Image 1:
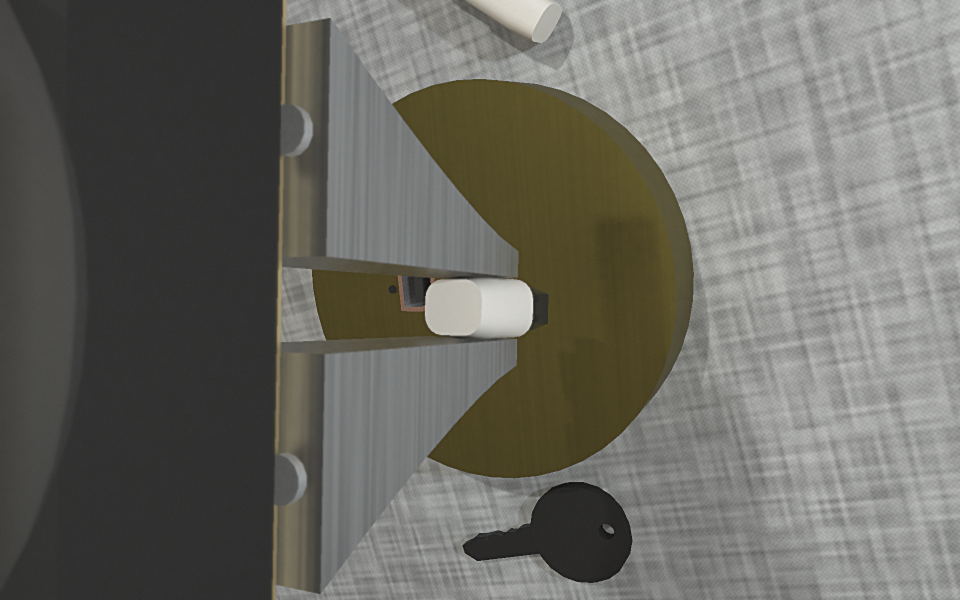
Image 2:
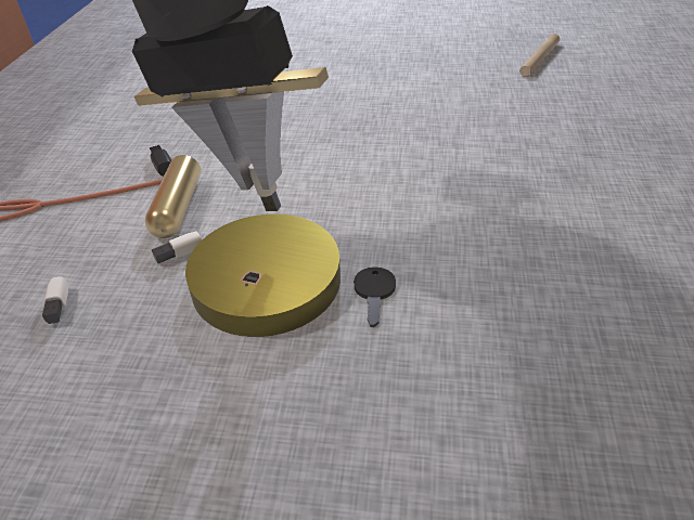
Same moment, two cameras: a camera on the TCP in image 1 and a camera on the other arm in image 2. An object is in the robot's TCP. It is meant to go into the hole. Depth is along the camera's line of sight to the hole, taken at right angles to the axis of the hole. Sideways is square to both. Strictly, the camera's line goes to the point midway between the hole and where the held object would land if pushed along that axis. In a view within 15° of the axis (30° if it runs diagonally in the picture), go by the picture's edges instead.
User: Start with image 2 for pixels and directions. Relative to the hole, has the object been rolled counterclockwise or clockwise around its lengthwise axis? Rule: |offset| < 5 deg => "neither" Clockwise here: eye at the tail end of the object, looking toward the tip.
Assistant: neither
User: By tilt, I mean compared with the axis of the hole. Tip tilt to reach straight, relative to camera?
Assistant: 7° away from the camera.
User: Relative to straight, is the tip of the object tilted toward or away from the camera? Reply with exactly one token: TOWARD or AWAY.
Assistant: TOWARD
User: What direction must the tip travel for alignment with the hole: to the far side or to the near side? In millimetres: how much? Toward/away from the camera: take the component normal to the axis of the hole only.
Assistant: near side, 33 mm
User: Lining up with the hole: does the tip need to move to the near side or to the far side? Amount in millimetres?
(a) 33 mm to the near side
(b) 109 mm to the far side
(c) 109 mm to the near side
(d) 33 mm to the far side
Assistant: a
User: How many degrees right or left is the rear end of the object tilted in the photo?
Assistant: 11° left.
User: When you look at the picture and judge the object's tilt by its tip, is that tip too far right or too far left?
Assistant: The tip is too far right.
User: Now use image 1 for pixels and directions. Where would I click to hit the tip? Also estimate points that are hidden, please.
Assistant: [530, 308]
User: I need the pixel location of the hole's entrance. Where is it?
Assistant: [417, 289]
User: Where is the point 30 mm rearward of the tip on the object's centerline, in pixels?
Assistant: [454, 307]
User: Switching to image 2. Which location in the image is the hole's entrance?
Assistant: [251, 277]
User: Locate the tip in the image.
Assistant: [274, 208]
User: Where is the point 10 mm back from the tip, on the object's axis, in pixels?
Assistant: [269, 194]
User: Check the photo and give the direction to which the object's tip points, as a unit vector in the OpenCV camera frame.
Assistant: [0.24, 0.77, 0.59]
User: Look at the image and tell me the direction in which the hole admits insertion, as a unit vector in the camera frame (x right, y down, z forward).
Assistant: [0.04, 0.75, 0.66]
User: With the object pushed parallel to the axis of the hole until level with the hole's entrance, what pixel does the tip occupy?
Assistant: [278, 236]
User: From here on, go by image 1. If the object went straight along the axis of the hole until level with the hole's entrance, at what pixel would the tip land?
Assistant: [570, 287]
